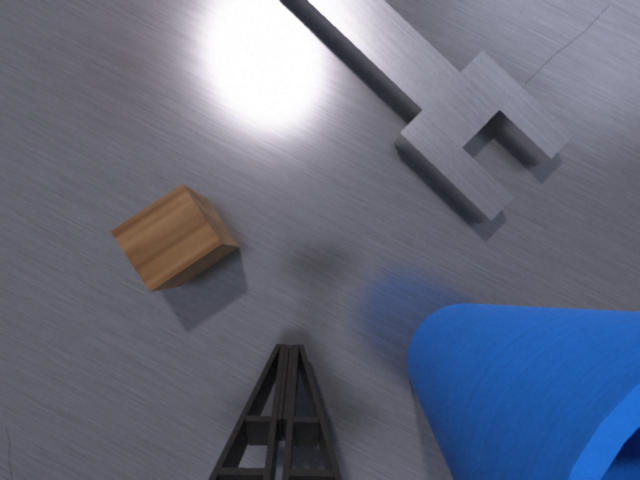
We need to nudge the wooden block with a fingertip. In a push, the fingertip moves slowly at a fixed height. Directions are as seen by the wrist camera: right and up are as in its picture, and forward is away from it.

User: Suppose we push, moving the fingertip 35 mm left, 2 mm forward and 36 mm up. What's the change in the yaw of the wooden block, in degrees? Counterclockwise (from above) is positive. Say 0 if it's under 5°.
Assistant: 0

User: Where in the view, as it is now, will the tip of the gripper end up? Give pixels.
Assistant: (198, 257)

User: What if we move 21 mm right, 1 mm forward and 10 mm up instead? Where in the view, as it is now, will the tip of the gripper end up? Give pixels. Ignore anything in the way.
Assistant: (346, 327)
